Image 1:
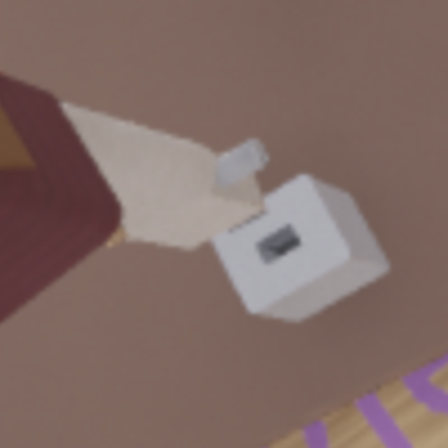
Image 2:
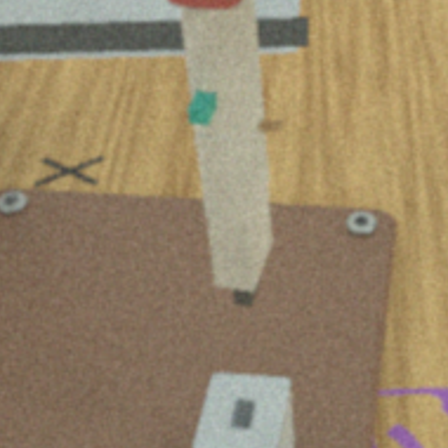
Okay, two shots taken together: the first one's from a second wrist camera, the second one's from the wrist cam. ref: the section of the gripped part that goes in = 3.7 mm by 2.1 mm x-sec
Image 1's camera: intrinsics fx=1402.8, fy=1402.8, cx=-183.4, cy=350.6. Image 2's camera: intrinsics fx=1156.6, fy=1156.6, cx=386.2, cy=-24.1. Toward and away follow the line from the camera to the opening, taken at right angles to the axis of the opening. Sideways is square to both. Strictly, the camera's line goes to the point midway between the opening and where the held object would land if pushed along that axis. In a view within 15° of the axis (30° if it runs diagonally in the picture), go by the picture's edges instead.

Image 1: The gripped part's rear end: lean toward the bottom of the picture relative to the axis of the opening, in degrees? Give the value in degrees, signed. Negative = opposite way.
2
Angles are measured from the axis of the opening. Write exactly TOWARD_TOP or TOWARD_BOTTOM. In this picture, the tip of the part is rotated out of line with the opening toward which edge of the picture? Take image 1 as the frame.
TOWARD_TOP
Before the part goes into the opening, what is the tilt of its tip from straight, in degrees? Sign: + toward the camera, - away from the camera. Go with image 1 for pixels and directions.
+2°
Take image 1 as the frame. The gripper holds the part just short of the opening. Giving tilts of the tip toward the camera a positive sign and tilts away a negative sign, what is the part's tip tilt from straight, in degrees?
+2°
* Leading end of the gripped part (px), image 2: (247,294)
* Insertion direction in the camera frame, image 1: [0.63, 0.06, 0.77]
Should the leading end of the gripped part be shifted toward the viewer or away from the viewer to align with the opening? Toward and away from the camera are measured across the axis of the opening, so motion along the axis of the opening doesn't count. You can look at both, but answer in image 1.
Away
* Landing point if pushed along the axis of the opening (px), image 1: (311,235)
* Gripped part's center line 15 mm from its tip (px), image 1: (164,193)
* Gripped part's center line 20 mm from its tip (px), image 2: (234,165)
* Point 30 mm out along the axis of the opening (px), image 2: (225,225)
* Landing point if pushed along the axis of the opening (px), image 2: (255,392)
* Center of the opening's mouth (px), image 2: (243,413)
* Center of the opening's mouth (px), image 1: (277,244)
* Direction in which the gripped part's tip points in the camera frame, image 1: [0.67, 0.03, 0.74]
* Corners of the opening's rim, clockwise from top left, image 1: (253,244), (290,222), (302,244), (265,266)
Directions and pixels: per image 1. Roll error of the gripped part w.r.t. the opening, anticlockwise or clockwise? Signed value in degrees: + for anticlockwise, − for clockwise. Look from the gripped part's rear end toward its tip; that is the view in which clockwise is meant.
-5
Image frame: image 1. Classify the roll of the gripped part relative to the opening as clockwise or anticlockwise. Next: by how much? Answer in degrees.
5° clockwise
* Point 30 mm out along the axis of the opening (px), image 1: (142,202)
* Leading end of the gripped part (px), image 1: (244,212)
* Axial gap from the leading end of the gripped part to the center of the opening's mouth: 17 mm
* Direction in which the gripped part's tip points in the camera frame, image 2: [0.00, 0.84, 0.55]
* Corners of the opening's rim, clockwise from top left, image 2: (235,398), (256,400), (250,429), (228,427)
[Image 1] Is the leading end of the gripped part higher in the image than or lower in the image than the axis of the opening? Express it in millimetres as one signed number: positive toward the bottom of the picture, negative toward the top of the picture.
-2
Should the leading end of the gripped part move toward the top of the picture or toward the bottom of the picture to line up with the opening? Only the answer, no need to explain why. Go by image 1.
Down
